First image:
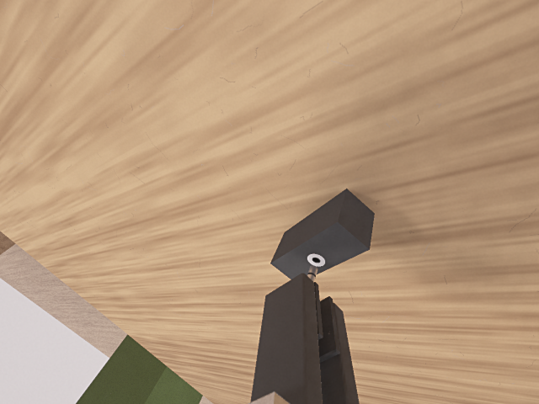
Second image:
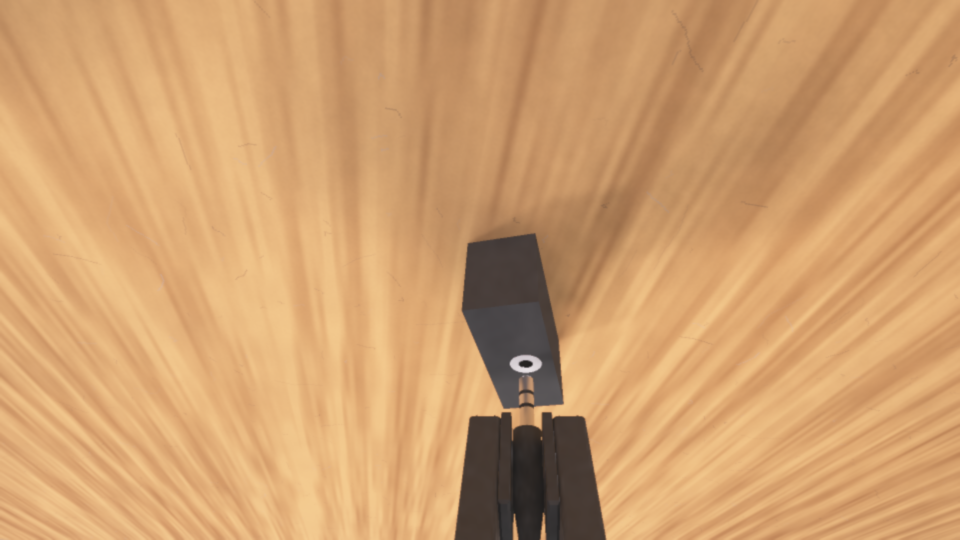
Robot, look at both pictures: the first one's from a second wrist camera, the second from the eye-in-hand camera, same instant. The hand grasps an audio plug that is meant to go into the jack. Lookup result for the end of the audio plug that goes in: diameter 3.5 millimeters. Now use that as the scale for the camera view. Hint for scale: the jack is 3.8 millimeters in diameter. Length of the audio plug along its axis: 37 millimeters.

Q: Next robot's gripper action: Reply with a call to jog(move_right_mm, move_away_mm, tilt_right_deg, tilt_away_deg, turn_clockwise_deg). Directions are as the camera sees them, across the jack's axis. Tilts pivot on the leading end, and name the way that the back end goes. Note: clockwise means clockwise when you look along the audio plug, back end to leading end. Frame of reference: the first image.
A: jog(0.0, 0.0, 0, 0, 0)
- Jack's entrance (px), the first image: [316, 260]
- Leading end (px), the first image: [314, 267]
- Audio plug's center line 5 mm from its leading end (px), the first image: [311, 276]
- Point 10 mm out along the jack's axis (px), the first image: [310, 278]
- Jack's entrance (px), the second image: [525, 363]
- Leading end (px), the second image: [526, 377]
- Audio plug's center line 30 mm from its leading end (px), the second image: [528, 504]
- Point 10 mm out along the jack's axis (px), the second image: [526, 399]
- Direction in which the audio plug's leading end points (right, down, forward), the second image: [0.05, -0.73, 0.69]
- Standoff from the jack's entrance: 0.0041 m
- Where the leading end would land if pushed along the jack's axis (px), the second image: [525, 363]
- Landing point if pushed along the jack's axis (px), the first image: [316, 260]
